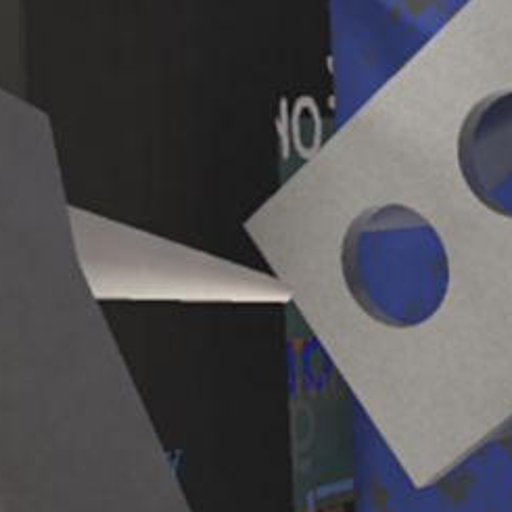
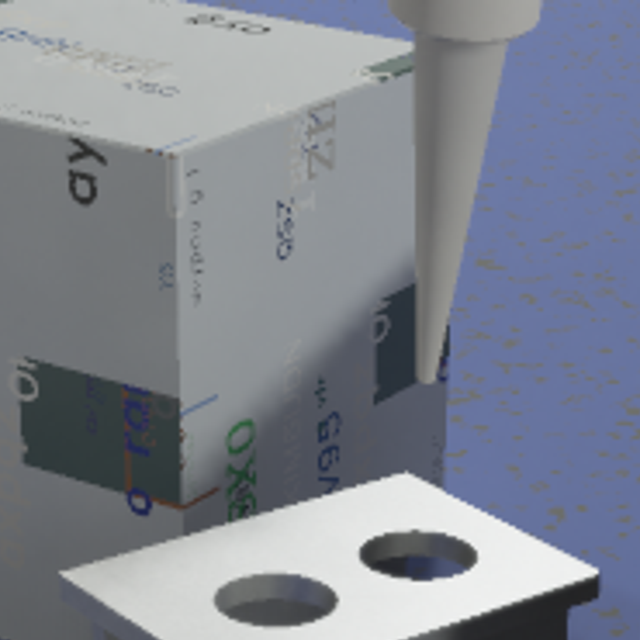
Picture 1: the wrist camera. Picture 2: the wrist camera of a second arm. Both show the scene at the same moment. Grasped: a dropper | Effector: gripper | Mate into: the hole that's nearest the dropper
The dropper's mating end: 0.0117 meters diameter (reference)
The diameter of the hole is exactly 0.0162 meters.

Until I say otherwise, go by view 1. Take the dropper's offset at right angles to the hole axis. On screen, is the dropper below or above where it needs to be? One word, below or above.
below
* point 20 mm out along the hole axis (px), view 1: (306, 275)
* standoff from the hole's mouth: 24.2 mm
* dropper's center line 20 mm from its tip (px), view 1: (175, 271)
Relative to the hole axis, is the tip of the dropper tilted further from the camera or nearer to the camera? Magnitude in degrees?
nearer, 1.4 deg
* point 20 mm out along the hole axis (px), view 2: (422, 414)
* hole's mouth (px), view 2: (418, 554)
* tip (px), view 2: (426, 378)
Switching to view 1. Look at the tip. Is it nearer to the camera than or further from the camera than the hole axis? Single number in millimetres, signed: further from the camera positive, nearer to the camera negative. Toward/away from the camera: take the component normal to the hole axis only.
0.6
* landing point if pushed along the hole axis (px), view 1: (392, 277)
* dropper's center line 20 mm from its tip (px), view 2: (440, 238)
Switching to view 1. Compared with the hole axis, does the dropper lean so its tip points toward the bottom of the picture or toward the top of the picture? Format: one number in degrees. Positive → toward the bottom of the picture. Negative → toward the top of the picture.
10.8
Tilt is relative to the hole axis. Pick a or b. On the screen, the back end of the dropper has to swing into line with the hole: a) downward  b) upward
a
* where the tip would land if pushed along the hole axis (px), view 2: (420, 549)
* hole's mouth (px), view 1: (393, 264)
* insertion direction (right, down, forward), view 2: [-0.03, 0.86, 0.52]
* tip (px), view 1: (284, 291)
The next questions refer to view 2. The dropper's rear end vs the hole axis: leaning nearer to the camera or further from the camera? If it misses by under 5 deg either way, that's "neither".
nearer
